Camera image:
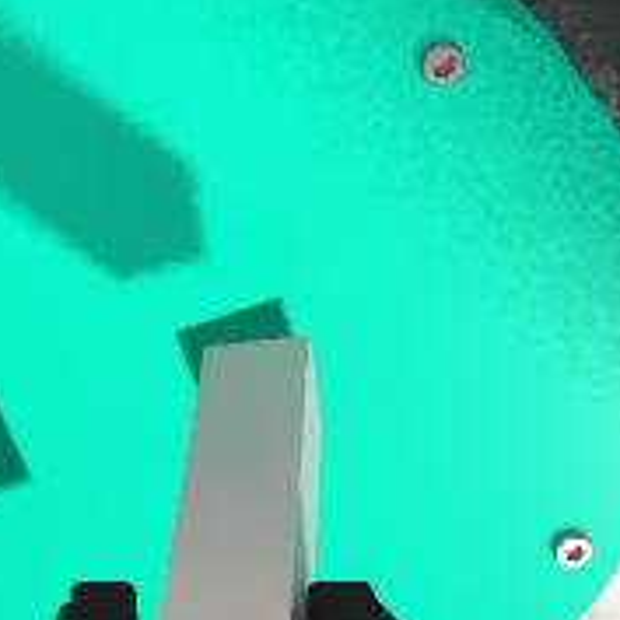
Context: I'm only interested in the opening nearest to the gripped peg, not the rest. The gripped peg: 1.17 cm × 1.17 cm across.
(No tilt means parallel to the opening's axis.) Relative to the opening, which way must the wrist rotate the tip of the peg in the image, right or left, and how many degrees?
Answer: Left, 6 degrees
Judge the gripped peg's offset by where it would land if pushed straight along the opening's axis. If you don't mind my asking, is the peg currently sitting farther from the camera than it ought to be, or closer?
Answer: closer
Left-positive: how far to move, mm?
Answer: 2.2 mm
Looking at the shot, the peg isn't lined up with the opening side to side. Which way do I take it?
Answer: Left
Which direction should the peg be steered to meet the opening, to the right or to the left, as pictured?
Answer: It should be steered to the left.
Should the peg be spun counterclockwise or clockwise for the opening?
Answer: Counterclockwise
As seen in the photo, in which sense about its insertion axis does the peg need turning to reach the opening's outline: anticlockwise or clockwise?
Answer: anticlockwise
